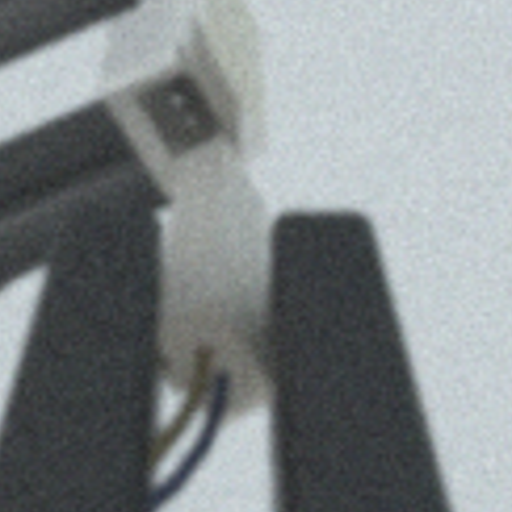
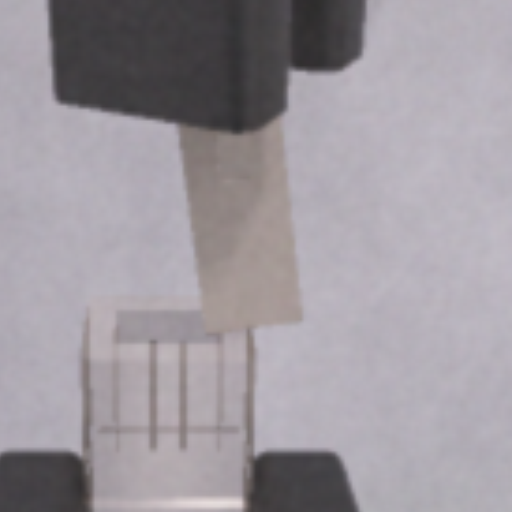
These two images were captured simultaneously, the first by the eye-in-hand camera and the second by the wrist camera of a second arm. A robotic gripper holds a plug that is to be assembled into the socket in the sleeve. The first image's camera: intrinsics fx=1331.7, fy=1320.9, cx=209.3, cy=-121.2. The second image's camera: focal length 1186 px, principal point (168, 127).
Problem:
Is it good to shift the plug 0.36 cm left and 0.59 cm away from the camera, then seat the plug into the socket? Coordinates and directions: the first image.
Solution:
Not yet. That move goes the wrong way. Swing the plug's rear end 8 deg away from the camera, pivoting on its tip. Shift the plug 0.36 cm left and 0.59 cm towards the camera. Then push it straight in.

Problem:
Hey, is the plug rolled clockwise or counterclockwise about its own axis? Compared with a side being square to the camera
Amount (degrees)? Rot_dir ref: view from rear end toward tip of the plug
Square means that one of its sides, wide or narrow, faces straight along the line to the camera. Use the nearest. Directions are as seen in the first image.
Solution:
Counterclockwise, 31 deg

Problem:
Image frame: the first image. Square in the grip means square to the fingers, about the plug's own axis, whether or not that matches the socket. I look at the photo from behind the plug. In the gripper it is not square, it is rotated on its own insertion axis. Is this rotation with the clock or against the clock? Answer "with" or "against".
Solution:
against
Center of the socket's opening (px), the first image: (183, 119)
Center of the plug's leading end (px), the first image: (221, 179)
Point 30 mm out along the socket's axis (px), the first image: (171, 346)
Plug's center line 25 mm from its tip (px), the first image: (215, 331)
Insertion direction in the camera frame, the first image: [0.01, -0.37, 0.93]
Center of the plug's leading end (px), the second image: (251, 316)
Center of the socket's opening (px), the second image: (168, 326)
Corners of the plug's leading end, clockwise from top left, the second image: (201, 310), (295, 297), (303, 323), (205, 336)
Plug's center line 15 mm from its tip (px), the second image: (230, 145)
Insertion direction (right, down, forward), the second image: [0.00, 0.94, 0.33]
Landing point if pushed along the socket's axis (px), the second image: (251, 324)
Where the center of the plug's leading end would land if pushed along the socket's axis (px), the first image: (221, 174)

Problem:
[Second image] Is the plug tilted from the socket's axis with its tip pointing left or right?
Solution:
Right
